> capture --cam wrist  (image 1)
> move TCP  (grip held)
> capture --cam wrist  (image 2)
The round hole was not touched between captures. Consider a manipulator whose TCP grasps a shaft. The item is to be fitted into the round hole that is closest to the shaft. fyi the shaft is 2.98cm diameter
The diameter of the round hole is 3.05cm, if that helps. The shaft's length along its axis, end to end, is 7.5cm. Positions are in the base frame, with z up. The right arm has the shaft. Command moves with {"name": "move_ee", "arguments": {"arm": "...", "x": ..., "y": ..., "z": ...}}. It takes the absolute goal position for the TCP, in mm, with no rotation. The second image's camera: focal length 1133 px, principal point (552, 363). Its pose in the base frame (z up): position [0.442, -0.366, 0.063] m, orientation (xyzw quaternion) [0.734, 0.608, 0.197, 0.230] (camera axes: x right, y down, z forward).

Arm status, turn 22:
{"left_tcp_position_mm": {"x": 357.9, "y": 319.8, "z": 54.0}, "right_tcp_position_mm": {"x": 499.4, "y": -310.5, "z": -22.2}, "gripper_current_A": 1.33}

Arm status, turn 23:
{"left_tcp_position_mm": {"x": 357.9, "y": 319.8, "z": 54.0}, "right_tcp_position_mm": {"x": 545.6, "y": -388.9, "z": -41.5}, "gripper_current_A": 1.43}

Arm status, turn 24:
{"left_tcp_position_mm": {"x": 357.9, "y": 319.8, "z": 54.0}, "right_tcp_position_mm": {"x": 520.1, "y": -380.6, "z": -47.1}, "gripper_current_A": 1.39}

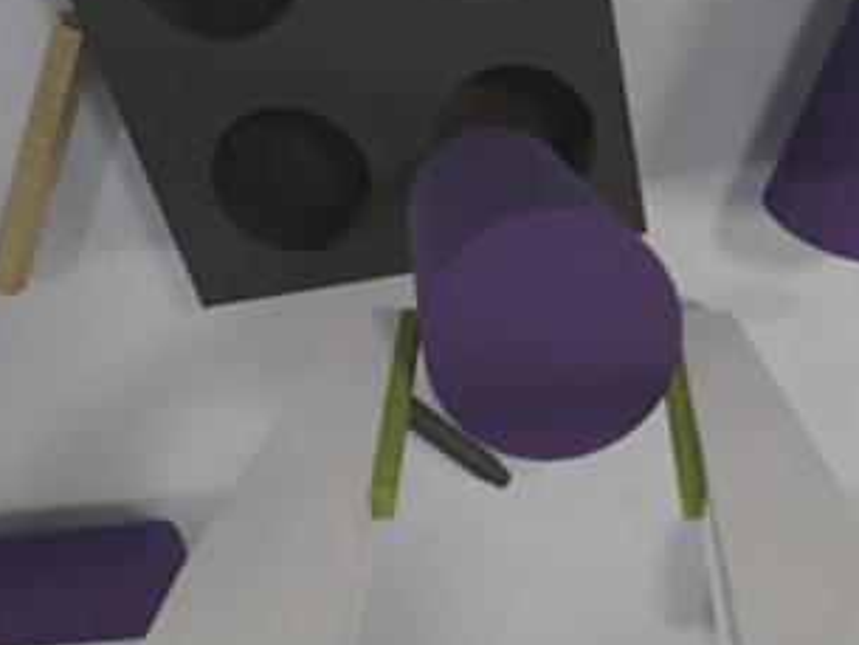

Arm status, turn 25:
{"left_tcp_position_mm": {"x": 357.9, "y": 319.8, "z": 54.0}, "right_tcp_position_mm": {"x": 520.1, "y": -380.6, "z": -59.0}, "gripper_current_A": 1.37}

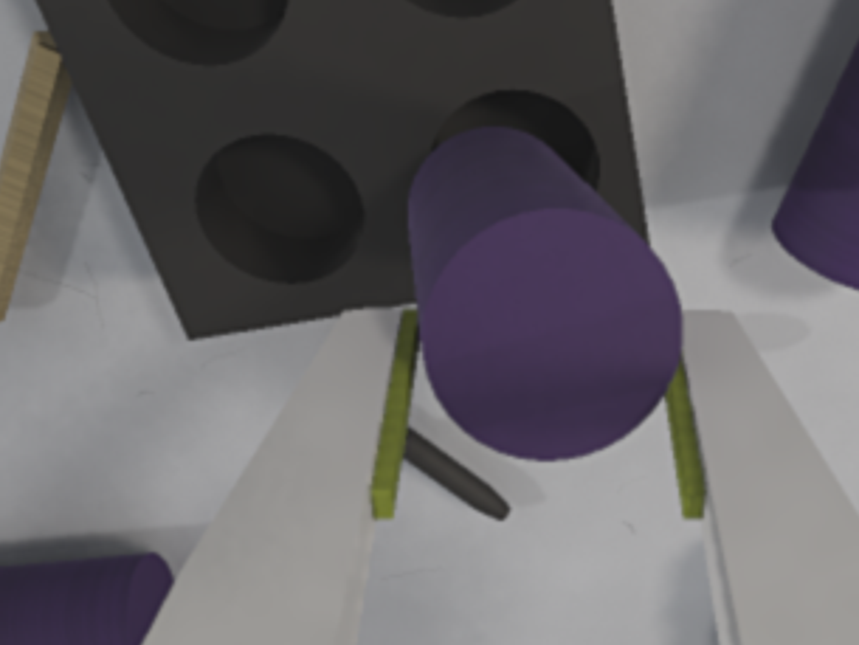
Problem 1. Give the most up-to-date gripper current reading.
1.37 A
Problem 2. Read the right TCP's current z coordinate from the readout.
-59.0 mm
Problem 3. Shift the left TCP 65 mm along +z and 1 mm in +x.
{"name": "move_ee", "arguments": {"arm": "left", "x": 358.9, "y": 319.8, "z": 119.0}}
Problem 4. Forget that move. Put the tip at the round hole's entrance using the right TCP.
{"name": "move_ee", "arguments": {"arm": "right", "x": 516.5, "y": -376.2, "z": -66.5}}
